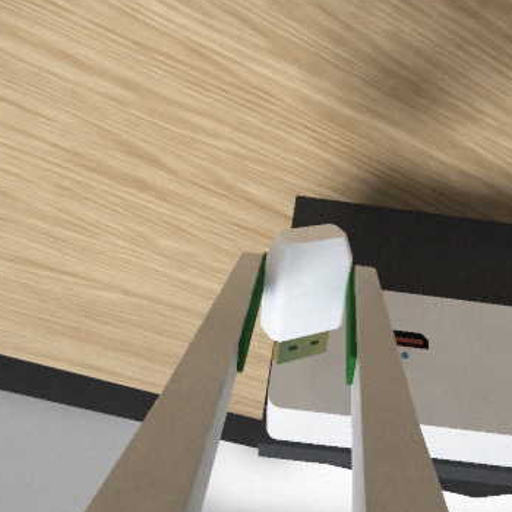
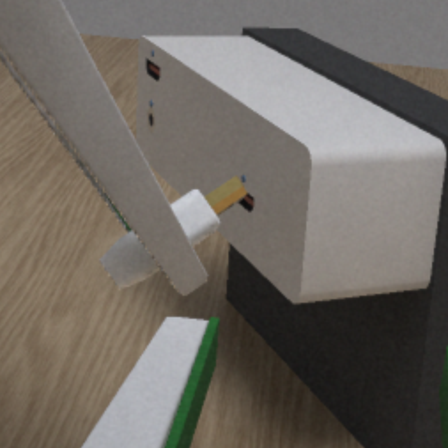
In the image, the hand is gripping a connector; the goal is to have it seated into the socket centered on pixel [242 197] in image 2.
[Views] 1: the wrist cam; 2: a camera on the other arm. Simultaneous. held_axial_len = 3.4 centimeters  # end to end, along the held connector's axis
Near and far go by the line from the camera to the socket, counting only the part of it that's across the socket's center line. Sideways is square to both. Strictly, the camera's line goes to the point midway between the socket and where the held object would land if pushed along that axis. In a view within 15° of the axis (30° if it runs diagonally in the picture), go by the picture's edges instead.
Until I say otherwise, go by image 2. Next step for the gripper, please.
Swing the connector's tail end 30 degrees toward the top of the picture and 12 degrees toward the viewer, pivoting on its tip. Twist it 31 degrees clockwise, as seen from its tail end. Move the connector 2 mm toward the bottom of the picture and 33 mm away from the viewer. Then guide it straight in.
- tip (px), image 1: (298, 353)
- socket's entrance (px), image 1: (404, 338)
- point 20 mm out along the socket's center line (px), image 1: (420, 309)
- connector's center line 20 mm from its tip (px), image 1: (306, 286)
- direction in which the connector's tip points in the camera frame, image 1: [-0.12, 0.91, 0.40]
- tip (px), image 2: (239, 187)
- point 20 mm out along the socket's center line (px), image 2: (167, 203)
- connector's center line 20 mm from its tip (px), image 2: (165, 238)
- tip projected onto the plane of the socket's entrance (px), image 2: (296, 184)
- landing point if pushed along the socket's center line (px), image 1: (295, 372)
